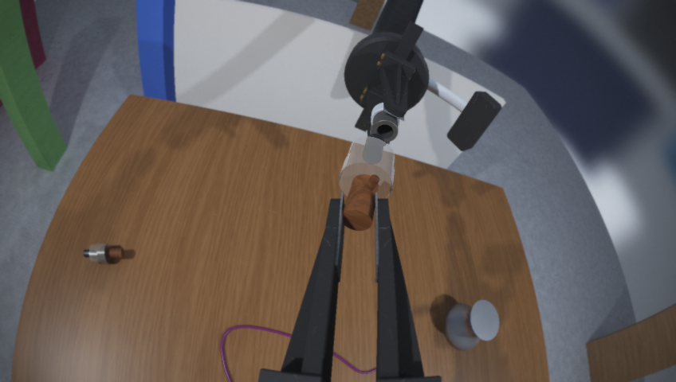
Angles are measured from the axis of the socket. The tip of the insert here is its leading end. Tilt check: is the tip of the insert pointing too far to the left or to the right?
right

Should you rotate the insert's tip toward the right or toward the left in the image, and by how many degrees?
Toward the left, 4°

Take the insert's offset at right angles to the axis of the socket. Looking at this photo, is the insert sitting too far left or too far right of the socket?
It's sitting too far left.

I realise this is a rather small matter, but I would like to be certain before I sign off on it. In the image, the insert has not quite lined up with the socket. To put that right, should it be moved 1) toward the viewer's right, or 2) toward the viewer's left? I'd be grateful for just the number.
1

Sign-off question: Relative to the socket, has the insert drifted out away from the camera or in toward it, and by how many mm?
In toward the camera, 5.5 mm
